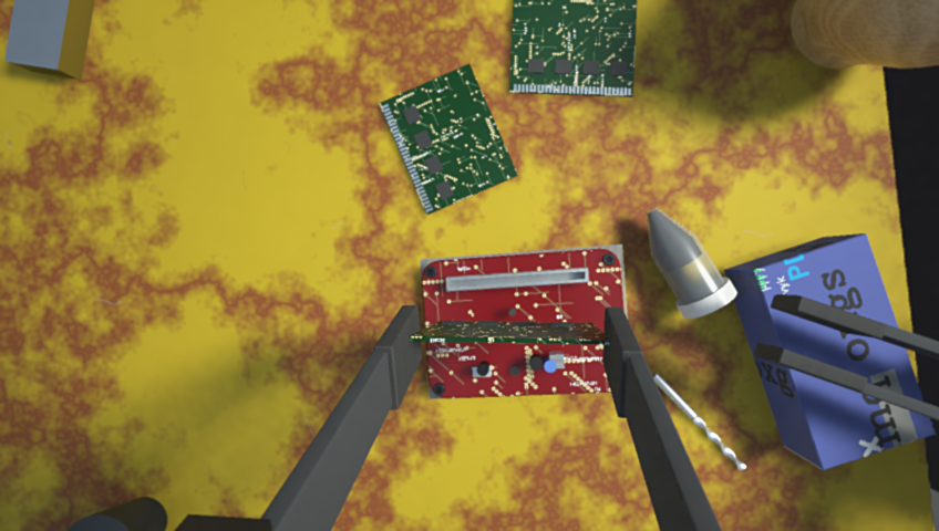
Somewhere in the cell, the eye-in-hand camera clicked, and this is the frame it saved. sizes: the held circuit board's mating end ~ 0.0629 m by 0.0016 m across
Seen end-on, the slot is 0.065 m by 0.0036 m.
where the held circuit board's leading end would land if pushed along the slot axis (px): [517, 315]
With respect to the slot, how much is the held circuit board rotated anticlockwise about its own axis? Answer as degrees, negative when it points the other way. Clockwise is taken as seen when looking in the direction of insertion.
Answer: -4
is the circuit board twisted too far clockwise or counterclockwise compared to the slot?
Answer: clockwise
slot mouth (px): [516, 279]
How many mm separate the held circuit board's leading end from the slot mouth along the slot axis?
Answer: Can't tell exactly from nearly end-on: probably 21 to 46 mm. A side view would help.
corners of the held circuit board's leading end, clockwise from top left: [443, 320], [589, 322], [589, 326], [443, 324]
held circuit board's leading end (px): [514, 323]
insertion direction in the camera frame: [0.12, 0.00, 0.99]
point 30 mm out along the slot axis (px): [513, 282]
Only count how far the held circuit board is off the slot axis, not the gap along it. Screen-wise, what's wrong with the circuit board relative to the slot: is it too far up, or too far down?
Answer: It's too far down on the screen.
